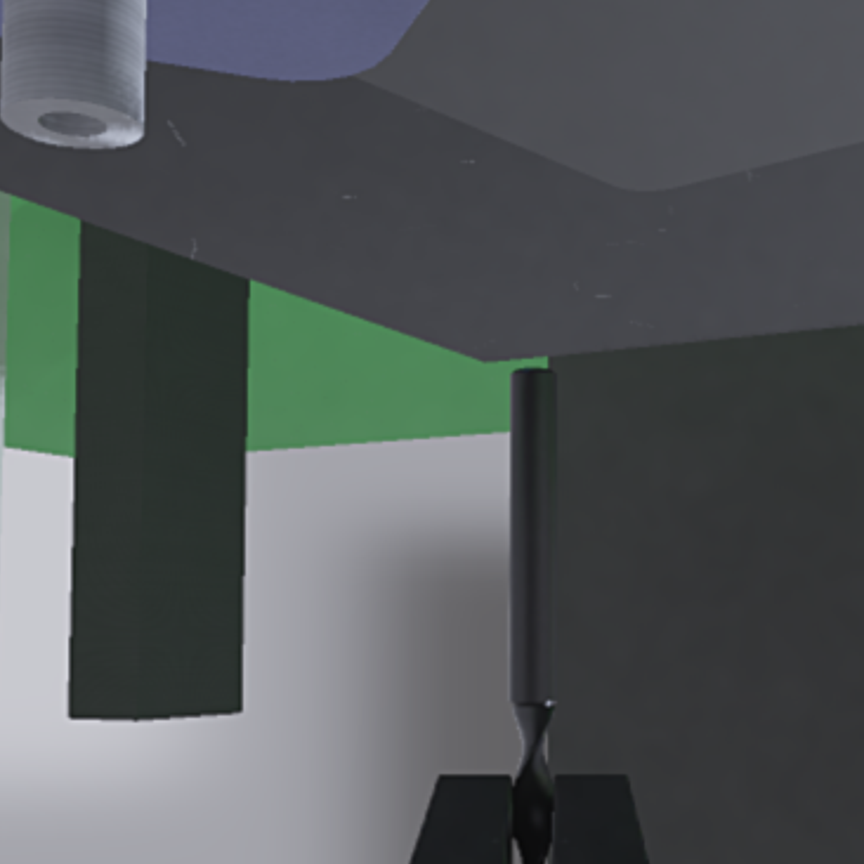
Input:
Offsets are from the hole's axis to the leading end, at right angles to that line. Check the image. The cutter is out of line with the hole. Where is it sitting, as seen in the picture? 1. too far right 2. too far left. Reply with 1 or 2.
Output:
1

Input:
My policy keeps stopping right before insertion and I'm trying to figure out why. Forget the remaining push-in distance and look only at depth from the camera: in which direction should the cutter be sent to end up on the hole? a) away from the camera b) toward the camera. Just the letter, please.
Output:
b
